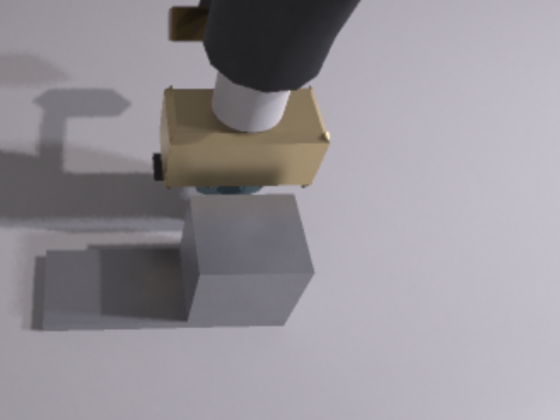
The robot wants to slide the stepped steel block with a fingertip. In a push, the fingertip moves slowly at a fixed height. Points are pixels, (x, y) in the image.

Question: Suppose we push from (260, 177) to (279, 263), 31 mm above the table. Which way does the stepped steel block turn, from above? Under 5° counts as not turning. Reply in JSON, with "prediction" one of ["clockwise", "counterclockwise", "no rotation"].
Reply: {"prediction": "clockwise"}
